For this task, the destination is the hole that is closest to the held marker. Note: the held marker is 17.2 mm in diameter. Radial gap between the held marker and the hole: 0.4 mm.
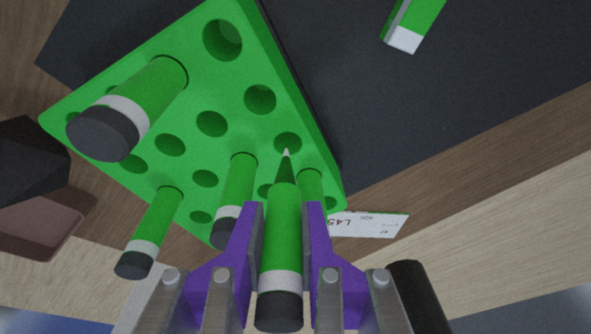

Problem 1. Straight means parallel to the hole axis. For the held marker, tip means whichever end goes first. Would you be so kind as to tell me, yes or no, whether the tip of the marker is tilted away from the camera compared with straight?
No
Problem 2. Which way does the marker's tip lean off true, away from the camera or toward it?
Toward
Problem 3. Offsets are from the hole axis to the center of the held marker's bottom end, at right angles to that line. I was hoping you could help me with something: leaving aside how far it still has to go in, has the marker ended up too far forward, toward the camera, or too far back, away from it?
back
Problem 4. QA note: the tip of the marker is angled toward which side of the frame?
Right
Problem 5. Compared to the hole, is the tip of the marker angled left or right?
Right.
